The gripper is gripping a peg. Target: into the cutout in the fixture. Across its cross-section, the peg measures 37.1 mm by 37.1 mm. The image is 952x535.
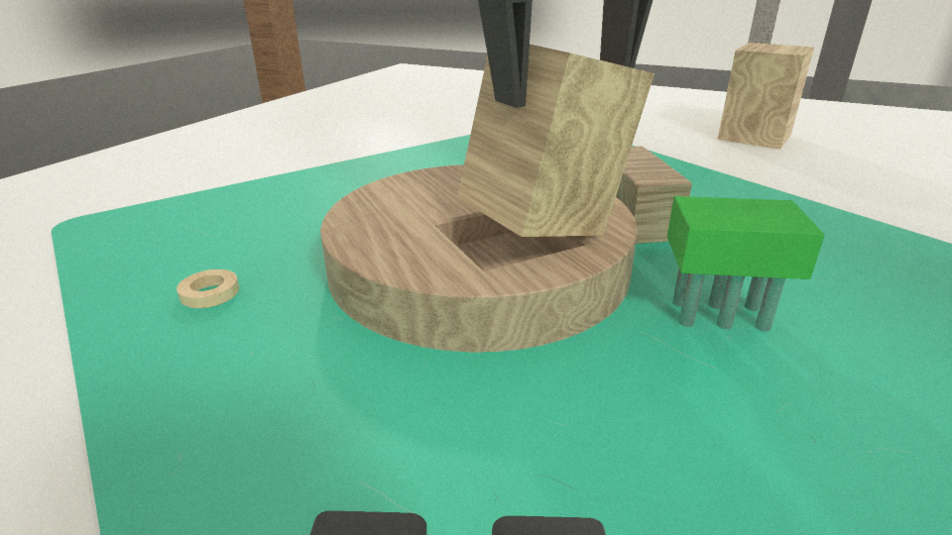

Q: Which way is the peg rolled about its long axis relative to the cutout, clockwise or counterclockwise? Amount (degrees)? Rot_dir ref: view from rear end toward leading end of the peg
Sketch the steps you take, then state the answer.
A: Across its leading end, its midline runs from [486, 215] to [567, 216]
Matched to the cutout, that would run from [483, 213] to [571, 218]
So it's rolled about 7° counterclockwise
=> counterclockwise, 7°
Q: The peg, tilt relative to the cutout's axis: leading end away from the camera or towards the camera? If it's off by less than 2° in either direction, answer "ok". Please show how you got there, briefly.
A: If it were straight, the peg would be seen about 66° from end-on
It's seen about 75° from end-on
Its rear end leans 75 - 66 = 9° away from the camera, so its leading end points towards the camera
=> towards
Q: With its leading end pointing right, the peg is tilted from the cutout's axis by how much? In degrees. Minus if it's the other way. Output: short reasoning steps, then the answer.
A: Leading end at [529, 215]
50 mm back along its center line: [568, 67]
If it were straight, that would be at [535, 65]
The difference has a component of 33.9 px right
At about 3.24 px/mm, that's 33.9 / 3.24 = 10.5 mm
Its rear end leans asin(10.5 / 50) = 12° that way, so its leading end points left
=> -12
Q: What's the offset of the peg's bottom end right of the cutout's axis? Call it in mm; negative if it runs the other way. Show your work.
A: Leading end at [529, 215], cutout at [508, 232]
Gap along the axis ≈ 6.7 mm
Pushed straight in, it lands at [528, 233]
Its miss has a component of 20.6 px right
Scale that way ≈ 2.84 px/mm
Offset = 20.6 / 2.84 = 7.3 mm
=> 7.3
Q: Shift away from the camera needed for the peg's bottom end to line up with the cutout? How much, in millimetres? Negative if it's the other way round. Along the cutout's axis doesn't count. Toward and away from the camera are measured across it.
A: 0.1
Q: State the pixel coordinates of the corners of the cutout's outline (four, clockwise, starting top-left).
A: [434, 222], [526, 203], [587, 243], [484, 269]
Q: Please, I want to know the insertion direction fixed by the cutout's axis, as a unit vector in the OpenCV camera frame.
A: [0.01, 0.87, 0.49]
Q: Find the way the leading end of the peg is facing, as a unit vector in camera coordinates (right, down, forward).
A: [-0.21, 0.91, 0.36]
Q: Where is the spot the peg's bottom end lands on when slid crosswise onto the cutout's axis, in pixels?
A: [508, 215]
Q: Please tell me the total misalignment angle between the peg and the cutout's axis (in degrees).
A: 15°
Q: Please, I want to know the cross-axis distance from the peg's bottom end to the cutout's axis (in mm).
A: 7.2 mm
